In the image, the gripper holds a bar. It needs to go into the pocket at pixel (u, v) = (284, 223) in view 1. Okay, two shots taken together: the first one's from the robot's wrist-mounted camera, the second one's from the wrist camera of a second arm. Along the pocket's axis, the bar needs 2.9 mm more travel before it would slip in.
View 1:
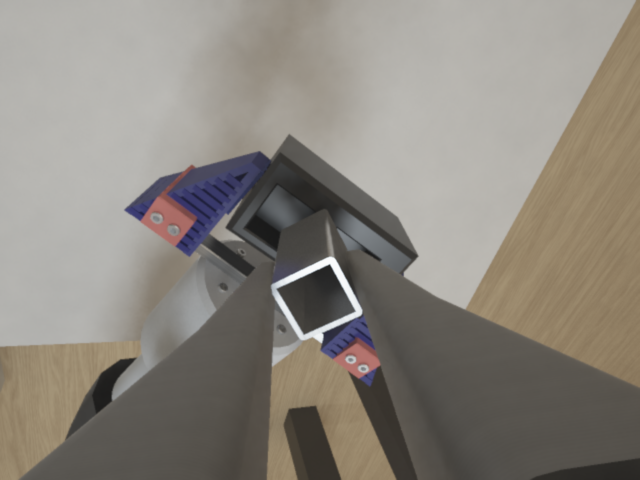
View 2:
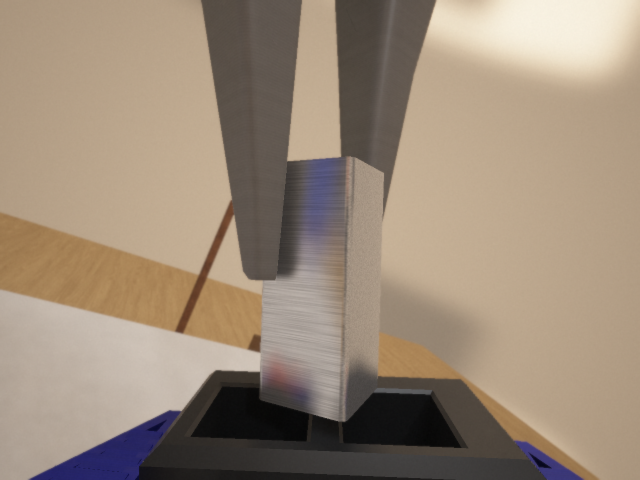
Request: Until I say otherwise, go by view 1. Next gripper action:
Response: Swing the bar's rear end 2 degrees away from the viewer, pivoting on its tip. Roll it 26 degrees anticlockwise, as seen from its rear end. Move the bar 13 mm to the left and 5 mm toward the viewer. Then push it straight in.
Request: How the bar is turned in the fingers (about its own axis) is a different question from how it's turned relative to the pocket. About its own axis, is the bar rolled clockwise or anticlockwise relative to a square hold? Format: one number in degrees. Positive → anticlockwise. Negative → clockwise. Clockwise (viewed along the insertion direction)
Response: 20
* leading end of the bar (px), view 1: (314, 241)
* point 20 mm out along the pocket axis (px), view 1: (279, 242)
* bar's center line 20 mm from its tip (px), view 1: (315, 261)
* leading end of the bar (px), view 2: (321, 392)
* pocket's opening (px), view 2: (258, 407)
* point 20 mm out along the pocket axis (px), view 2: (260, 315)
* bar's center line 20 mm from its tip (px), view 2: (323, 300)
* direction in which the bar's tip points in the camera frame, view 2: [-0.03, 1.00, 0.01]
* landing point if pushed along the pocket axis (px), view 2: (320, 404)
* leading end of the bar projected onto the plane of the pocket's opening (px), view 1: (314, 238)
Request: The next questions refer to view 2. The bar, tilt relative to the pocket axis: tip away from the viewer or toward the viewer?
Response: toward
